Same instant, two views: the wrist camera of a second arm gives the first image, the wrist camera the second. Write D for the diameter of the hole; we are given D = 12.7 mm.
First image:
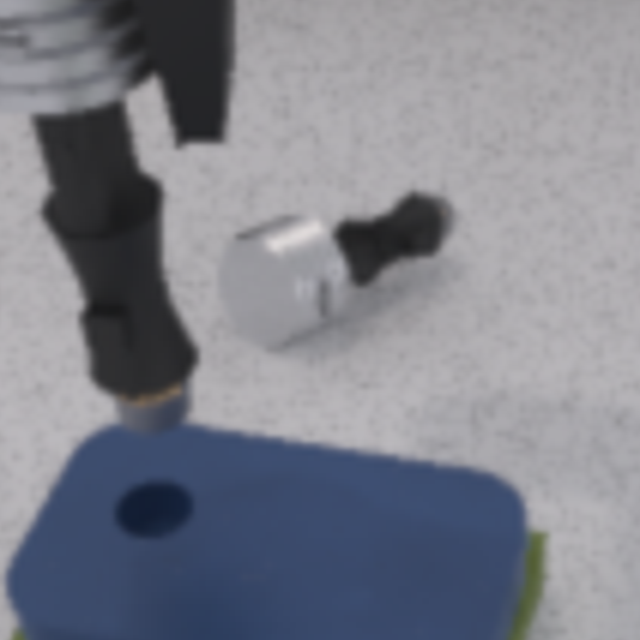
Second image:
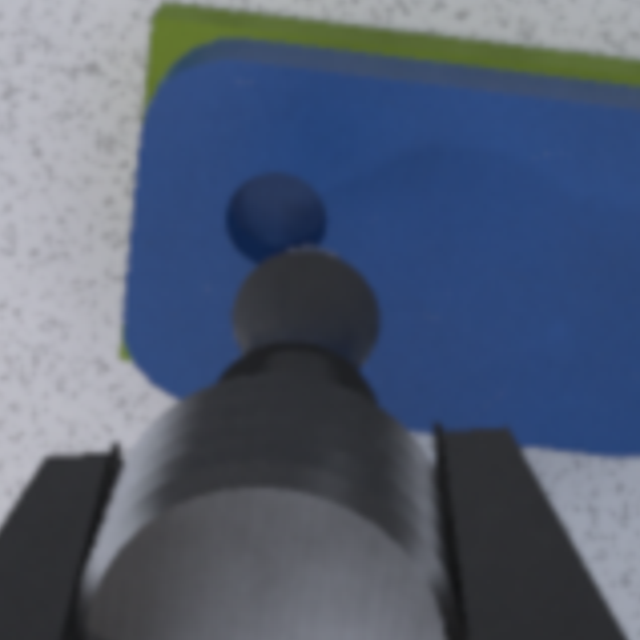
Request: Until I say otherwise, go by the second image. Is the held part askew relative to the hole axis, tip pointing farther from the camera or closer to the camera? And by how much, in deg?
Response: 1 deg farther
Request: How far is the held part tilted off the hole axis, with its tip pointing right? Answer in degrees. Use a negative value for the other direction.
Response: 1
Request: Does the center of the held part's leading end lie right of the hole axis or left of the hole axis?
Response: Right
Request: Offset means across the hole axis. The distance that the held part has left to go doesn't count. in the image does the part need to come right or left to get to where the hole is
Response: left
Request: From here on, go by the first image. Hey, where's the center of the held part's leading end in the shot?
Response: (155, 409)
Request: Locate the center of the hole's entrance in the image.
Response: (154, 509)
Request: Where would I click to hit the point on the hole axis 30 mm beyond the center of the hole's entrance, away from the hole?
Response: (113, 356)
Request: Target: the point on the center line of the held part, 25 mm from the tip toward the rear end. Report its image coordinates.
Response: (116, 256)
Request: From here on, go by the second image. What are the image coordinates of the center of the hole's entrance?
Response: (276, 220)
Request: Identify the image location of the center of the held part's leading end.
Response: (309, 292)
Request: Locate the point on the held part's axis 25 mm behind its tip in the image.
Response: (297, 386)
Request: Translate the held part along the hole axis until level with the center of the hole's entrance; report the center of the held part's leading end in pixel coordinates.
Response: (313, 227)
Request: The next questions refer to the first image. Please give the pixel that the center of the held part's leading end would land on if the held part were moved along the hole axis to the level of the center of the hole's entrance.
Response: (181, 515)
